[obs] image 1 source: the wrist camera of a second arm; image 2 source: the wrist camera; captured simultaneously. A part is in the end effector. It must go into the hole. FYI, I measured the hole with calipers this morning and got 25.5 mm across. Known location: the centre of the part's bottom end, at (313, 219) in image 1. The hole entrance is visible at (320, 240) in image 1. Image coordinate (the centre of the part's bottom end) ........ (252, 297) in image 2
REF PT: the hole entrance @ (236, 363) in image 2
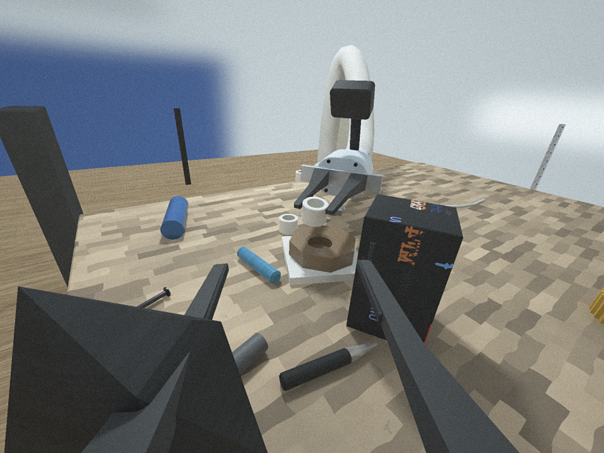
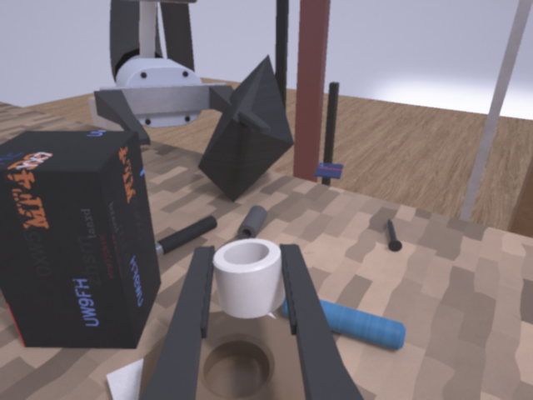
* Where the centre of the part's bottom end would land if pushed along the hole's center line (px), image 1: (311, 242)
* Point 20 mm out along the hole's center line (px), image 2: (234, 325)
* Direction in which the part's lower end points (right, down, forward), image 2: [0.11, 0.94, 0.32]
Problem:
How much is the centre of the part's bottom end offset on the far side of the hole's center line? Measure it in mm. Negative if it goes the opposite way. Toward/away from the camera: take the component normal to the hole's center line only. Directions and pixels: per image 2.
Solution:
7.1
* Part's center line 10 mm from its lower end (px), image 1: (314, 210)
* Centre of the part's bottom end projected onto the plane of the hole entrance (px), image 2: (253, 347)
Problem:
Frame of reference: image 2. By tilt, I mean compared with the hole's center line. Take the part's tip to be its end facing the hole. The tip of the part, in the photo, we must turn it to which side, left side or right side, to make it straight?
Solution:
left
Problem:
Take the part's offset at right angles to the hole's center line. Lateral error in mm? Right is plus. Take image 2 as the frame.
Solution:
6.6 mm
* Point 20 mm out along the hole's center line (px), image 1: (321, 223)
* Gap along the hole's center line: 26.1 mm
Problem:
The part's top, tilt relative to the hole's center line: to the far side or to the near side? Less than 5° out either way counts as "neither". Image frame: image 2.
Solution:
Far side
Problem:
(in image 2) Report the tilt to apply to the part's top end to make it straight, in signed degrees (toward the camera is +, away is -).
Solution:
+9°
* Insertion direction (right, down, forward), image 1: [-0.04, 0.89, 0.45]
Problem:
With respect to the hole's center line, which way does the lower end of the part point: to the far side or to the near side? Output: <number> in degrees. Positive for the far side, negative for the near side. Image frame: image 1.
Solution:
10
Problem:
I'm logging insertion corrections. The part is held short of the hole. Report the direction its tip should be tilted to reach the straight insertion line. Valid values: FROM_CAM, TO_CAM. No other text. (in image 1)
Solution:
TO_CAM
